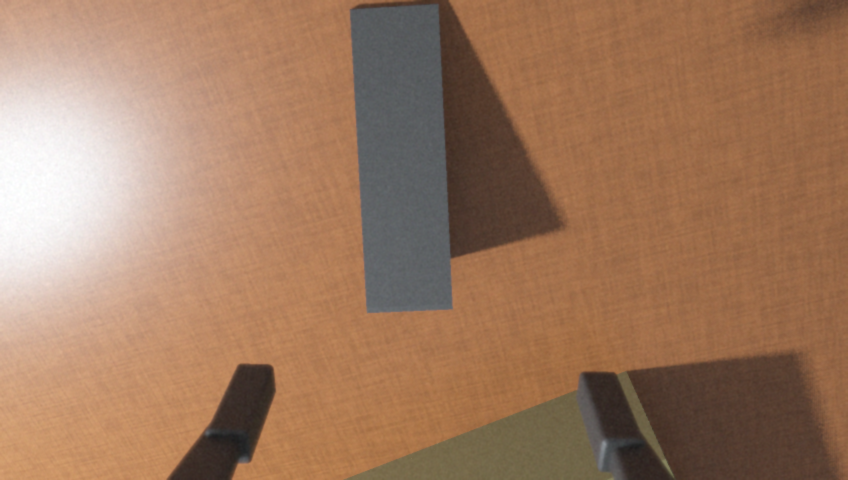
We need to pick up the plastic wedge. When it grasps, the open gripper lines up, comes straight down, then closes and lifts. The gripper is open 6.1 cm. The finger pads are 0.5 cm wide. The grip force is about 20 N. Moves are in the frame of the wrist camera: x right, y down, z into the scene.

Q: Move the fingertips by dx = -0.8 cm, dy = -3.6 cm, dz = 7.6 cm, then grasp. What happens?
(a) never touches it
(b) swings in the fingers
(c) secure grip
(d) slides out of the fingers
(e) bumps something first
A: a

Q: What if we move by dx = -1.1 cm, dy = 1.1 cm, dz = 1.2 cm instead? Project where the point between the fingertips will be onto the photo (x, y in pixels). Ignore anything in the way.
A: [374, 418]

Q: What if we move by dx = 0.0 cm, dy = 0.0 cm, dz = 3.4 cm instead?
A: [425, 352]

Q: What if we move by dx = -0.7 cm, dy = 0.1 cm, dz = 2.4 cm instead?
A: [394, 363]

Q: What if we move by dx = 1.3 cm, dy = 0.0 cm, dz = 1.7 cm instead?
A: [480, 365]
